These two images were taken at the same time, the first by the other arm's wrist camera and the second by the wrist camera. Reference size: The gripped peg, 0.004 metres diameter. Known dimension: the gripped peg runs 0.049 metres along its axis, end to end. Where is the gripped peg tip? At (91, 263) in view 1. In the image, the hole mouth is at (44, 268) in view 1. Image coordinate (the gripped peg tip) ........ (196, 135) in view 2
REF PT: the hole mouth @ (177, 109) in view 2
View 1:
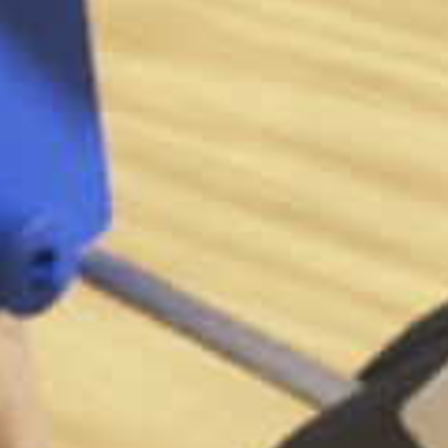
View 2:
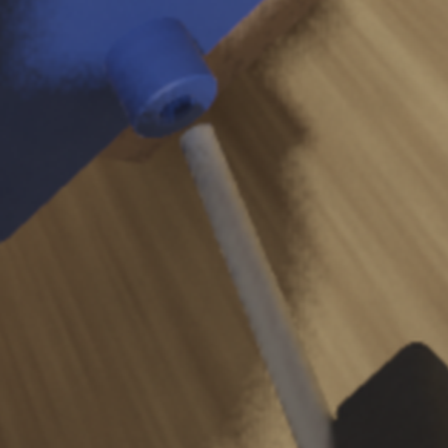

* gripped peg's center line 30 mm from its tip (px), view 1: (324, 390)
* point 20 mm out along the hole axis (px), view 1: (196, 349)
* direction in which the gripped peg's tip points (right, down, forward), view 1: [-0.67, -0.37, 0.64]
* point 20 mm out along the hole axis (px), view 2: (256, 260)
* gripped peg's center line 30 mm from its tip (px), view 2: (310, 418)
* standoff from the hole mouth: 5 mm
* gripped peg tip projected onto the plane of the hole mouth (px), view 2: (176, 97)
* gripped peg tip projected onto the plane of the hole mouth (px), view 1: (51, 243)
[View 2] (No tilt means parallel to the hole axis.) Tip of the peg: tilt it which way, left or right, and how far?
5° to the left
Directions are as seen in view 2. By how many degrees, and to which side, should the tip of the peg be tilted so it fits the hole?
5° to the left
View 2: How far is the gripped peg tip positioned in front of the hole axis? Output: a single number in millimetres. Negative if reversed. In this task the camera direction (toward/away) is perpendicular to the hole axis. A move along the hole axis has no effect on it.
3
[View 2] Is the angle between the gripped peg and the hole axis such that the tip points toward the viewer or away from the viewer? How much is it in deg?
away, 1°
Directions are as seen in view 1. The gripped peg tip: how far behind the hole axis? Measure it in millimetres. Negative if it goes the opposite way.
-1
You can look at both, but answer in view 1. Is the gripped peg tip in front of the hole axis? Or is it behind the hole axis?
in front
